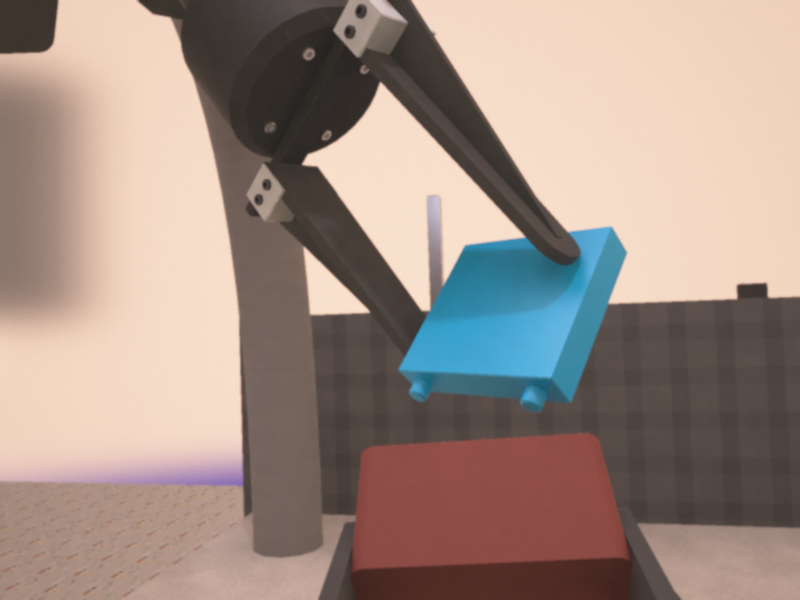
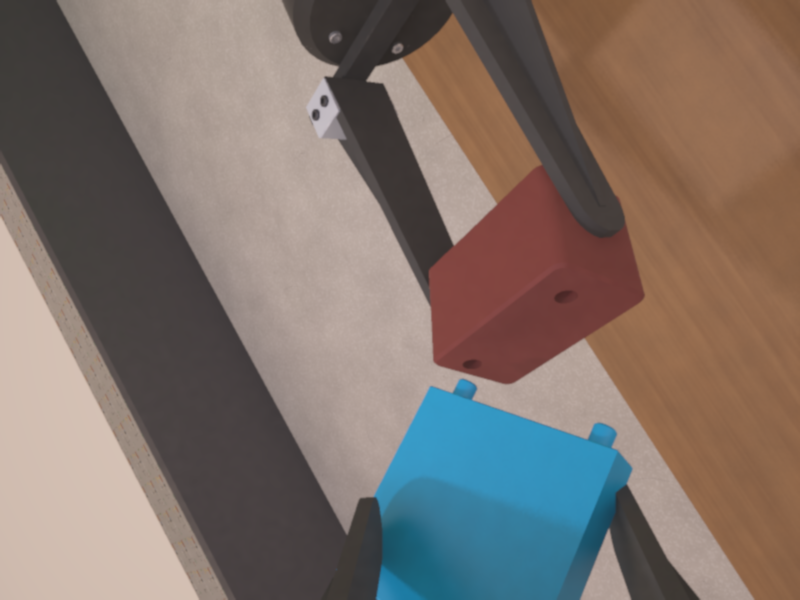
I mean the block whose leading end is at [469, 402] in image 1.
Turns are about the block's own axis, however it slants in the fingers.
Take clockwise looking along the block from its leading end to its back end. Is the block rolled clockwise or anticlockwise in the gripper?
Clockwise
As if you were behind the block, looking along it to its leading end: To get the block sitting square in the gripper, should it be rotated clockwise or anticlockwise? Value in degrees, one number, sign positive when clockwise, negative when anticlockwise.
27.9
